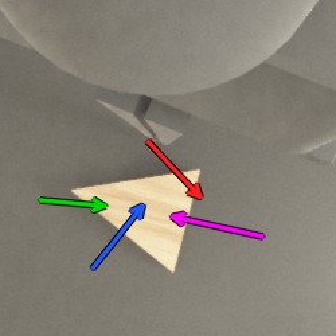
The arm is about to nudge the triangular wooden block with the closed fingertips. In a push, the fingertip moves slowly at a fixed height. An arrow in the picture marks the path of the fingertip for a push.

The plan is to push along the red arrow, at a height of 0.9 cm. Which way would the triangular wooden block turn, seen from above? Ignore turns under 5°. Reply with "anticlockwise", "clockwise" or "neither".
clockwise
